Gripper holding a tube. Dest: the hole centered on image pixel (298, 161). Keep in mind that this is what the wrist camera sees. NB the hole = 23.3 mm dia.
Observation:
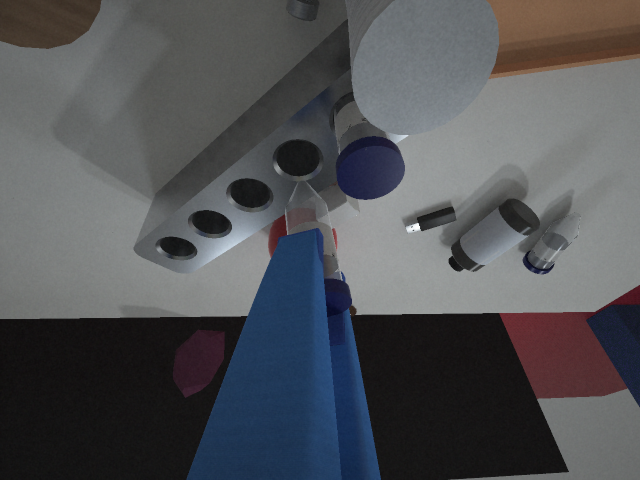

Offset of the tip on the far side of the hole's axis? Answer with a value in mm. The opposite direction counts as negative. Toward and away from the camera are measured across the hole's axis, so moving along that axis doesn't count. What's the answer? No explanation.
13.2

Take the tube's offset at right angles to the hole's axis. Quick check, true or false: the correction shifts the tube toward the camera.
True

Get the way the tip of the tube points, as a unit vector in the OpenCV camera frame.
[-0.14, -0.80, 0.58]

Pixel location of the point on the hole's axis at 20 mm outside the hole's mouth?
[298, 186]

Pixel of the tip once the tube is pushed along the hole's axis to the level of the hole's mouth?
[302, 180]

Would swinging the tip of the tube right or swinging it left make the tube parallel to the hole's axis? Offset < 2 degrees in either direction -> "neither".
right

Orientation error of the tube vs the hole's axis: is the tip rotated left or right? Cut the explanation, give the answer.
left

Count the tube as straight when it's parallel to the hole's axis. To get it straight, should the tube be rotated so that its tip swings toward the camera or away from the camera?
Away from the camera

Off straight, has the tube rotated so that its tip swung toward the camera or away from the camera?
Toward the camera
